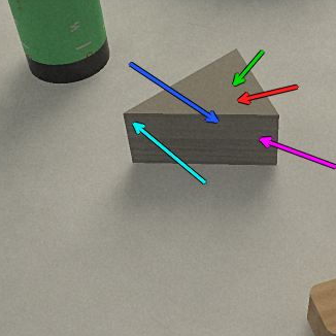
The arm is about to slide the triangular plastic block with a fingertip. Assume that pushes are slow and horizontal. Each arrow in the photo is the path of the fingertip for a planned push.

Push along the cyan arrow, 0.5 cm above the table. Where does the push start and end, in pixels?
From (204, 182) to (134, 124)

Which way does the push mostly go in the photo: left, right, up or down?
left

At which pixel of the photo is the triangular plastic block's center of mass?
(214, 116)

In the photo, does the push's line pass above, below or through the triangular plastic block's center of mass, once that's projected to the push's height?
Below it

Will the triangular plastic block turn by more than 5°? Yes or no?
Yes
